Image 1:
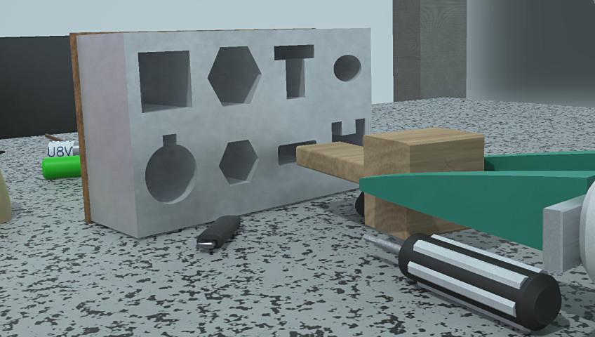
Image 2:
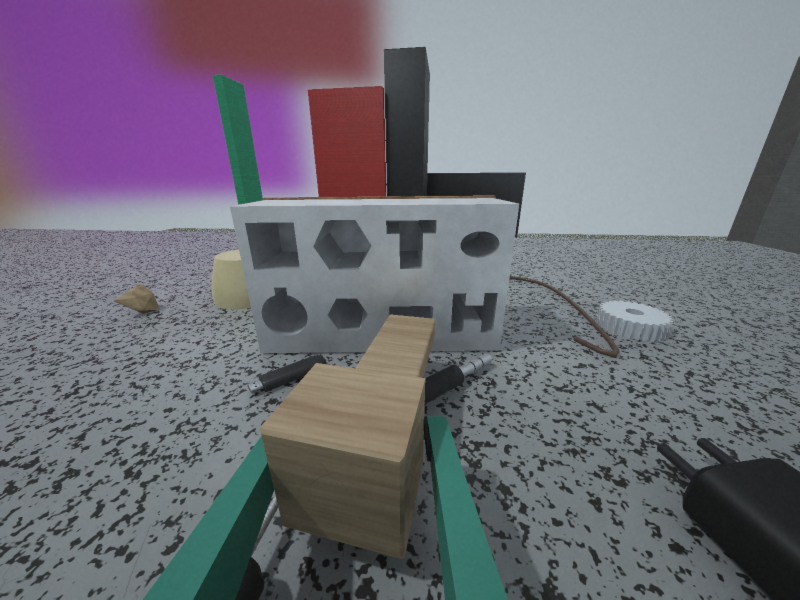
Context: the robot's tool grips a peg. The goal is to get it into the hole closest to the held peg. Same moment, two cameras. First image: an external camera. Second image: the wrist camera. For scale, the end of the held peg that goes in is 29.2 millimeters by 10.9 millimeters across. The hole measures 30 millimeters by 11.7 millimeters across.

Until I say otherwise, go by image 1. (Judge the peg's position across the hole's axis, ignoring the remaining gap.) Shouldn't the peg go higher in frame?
No
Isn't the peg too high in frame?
Yes
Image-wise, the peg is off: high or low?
High
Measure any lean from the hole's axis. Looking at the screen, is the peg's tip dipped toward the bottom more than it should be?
No
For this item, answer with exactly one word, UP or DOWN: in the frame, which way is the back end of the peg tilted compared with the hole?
DOWN
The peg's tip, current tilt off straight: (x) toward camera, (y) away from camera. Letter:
y
